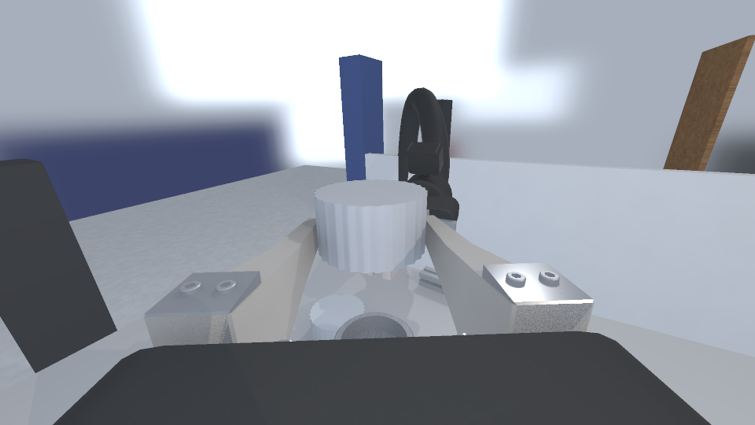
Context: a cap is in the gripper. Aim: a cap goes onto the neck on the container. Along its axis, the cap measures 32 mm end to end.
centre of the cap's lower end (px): (372, 246)
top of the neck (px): (374, 338)

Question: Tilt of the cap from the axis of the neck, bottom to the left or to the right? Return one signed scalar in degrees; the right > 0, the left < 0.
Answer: -1

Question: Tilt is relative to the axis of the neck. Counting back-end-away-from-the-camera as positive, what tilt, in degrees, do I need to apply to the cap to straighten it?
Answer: -2 degrees
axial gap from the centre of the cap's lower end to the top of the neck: 68.5 mm
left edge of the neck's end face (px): (334, 340)
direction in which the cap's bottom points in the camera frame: [0.01, 0.95, 0.31]
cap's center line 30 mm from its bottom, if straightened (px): (370, 194)

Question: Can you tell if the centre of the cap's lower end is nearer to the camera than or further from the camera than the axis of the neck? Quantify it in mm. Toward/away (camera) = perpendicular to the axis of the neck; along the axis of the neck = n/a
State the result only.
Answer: nearer, 2.9 mm

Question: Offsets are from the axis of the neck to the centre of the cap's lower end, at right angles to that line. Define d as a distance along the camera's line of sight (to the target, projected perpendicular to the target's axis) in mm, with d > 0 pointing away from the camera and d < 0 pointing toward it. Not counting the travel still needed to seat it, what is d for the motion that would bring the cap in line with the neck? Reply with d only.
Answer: 2.9
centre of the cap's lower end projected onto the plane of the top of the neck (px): (375, 342)
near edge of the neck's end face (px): (375, 373)
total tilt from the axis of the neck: 2°
